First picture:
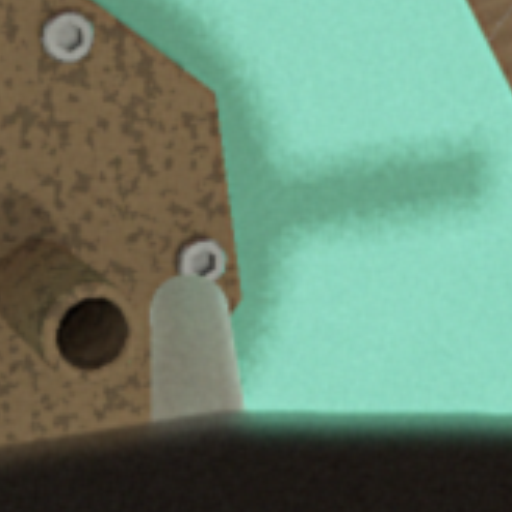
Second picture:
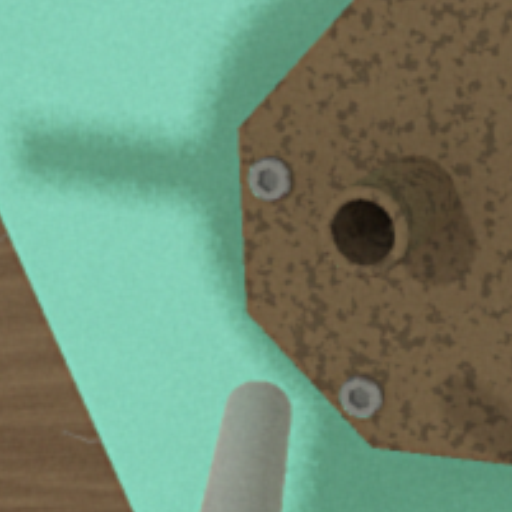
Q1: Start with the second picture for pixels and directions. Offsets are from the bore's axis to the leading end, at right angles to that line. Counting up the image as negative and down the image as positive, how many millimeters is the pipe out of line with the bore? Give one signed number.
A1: +11.7 mm
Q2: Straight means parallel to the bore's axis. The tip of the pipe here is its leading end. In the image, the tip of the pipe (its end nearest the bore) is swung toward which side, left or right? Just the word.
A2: left
